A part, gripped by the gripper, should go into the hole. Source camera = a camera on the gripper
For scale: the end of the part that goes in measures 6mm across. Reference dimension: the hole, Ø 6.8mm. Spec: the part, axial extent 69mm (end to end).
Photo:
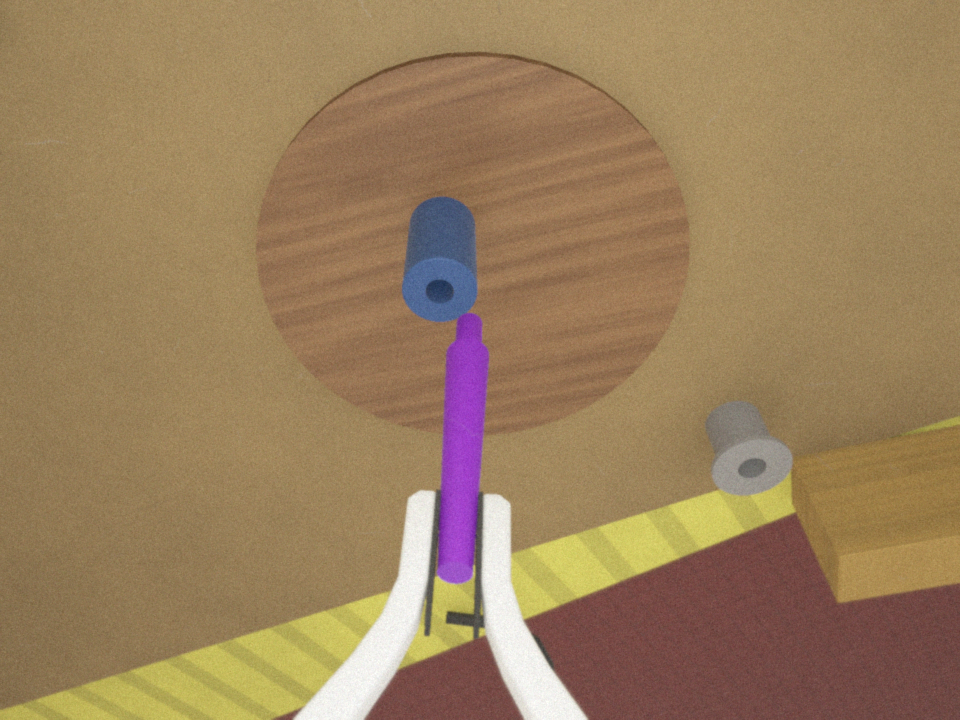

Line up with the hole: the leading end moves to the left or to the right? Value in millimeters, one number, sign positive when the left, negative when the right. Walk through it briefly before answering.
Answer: Leading end at x=469, y=322, hole at x=439, y=291
Gap along the axis ≈ 7.6 mm
Pushed straight in, it lands at x=469, y=305
Its miss has a component of 29.6 px to the right
Scale that way ≈ 4.17 px/mm
Offset = 29.6 / 4.17 = 7.1 mm
So: 7.1

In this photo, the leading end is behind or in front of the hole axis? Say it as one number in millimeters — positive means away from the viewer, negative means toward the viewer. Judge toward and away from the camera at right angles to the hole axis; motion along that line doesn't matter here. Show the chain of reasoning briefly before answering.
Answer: Leading end at x=469, y=322, hole at x=439, y=291
Gap along the axis ≈ 7.6 mm
Pushed straight in, it lands at x=469, y=305
Its miss has a component of 13.1 px away from the viewer
Scale that way ≈ 3.53 px/mm
Offset = 13.1 / 3.53 = 3.7 mm
So: 3.7

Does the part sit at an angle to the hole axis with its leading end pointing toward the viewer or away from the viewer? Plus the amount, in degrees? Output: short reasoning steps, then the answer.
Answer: If it were straight, the part would be seen about 34° from end-on
It's seen about 36° from end-on
Its tail end leans 36 - 34 = 2° away from the viewer, so its leading end points toward the viewer
So: Toward, 2 deg

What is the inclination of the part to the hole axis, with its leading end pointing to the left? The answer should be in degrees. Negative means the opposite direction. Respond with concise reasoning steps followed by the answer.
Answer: Leading end at x=469, y=322
50 mm back along its center line: x=460, y=483
If it were straight, that would be at x=472, y=478
The difference has a component of 11.7 px to the left
At about 5.51 px/mm, that's 11.7 / 5.51 = 2.1 mm
Its tail end leans asin(2.1 / 50) = 2° that way, so its leading end points to the right
So: -2

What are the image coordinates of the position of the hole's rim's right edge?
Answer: x=454, y=291

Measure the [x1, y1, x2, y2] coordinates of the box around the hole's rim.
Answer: [425, 279, 453, 303]

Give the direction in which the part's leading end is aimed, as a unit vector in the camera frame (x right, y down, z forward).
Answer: [0.02, -0.62, 0.78]

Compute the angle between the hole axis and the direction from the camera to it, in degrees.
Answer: 32 deg

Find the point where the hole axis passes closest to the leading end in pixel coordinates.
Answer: x=439, y=309
